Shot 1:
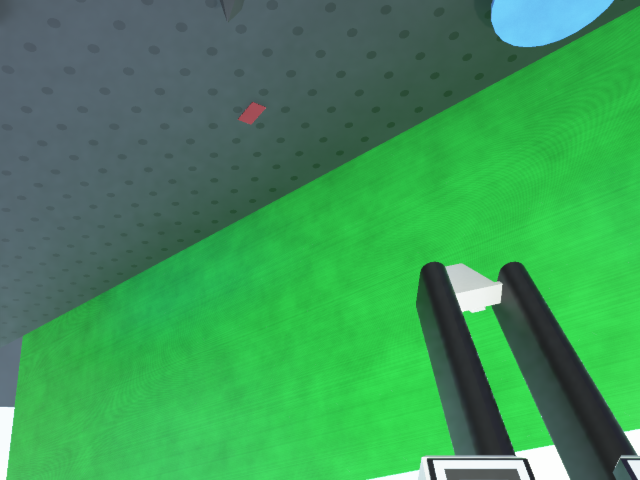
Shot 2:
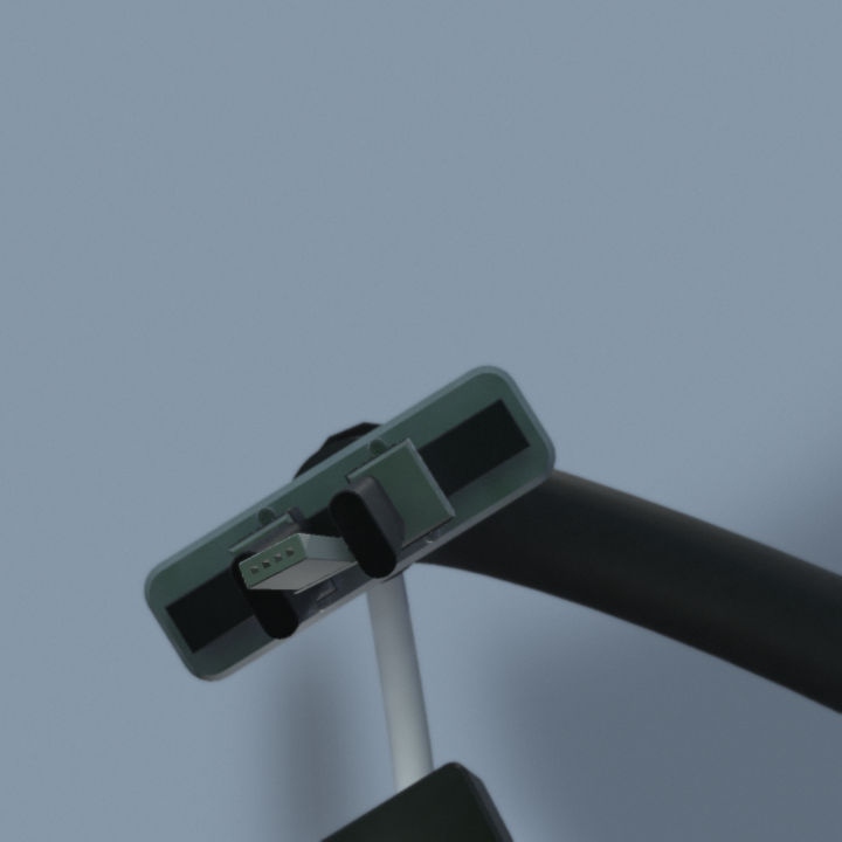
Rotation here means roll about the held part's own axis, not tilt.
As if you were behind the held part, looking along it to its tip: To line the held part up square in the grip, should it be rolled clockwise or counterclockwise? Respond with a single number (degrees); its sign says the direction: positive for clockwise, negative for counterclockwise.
+8
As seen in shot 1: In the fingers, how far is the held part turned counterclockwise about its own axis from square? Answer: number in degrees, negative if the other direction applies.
+8
